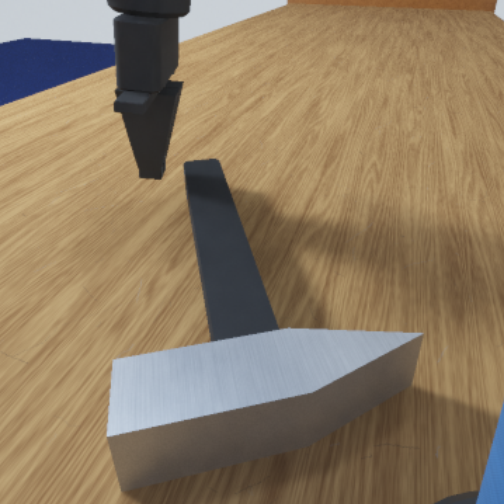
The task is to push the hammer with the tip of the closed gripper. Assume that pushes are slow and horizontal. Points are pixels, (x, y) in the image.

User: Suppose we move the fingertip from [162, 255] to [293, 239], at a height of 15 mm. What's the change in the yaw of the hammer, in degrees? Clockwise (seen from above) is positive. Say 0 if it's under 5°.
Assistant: 36
